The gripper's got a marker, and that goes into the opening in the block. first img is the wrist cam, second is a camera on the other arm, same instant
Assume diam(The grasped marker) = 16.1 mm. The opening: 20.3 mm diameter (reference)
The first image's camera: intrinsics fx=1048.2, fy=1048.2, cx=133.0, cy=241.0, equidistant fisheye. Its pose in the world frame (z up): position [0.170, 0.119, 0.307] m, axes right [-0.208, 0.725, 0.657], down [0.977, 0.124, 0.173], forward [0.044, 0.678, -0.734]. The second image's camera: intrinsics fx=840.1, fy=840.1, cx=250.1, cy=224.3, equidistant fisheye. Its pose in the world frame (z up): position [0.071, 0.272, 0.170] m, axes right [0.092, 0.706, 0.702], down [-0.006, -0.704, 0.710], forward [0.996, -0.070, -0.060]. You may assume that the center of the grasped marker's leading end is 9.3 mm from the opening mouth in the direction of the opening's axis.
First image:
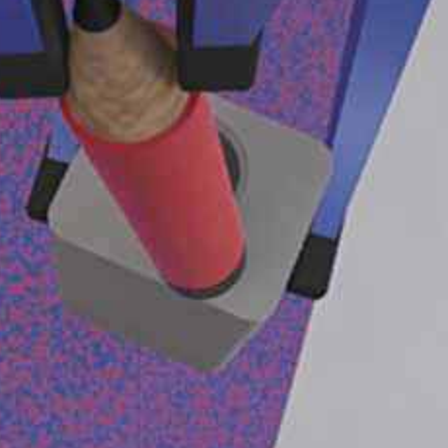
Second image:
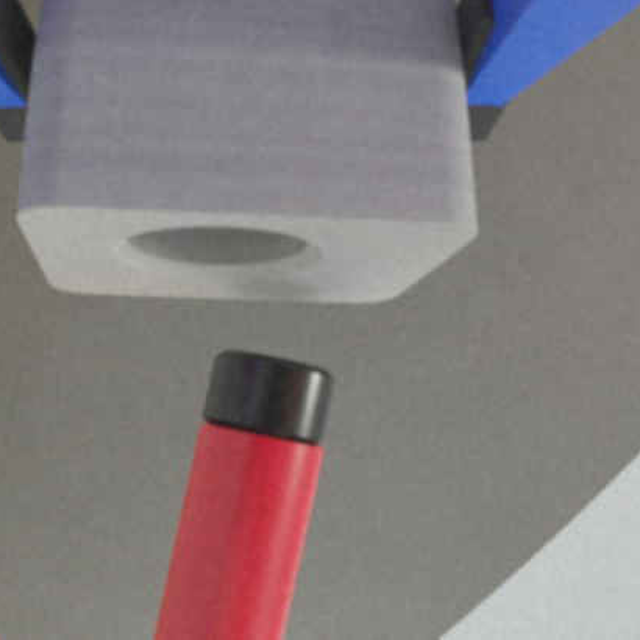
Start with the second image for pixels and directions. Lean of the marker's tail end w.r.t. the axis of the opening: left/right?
Left
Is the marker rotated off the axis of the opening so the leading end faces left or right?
Right
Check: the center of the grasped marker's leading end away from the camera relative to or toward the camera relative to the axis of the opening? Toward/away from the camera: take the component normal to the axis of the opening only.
Away
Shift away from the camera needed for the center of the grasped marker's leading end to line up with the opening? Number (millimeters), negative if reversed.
-19
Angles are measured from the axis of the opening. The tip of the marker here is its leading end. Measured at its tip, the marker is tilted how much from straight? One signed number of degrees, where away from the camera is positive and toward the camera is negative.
-3°
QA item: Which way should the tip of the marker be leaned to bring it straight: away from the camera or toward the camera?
The tip should be leaned 3° away from the camera.
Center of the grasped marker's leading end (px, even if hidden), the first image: (202, 257)
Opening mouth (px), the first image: (188, 166)
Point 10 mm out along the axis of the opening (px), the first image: (193, 148)
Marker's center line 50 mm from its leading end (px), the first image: (162, 163)
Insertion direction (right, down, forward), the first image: [-0.04, 0.25, 0.97]
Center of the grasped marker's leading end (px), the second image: (277, 362)
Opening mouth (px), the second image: (217, 256)
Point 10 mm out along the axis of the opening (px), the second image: (215, 345)
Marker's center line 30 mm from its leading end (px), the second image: (228, 585)
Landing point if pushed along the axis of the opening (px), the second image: (277, 292)
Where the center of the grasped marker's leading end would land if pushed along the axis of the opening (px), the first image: (197, 268)
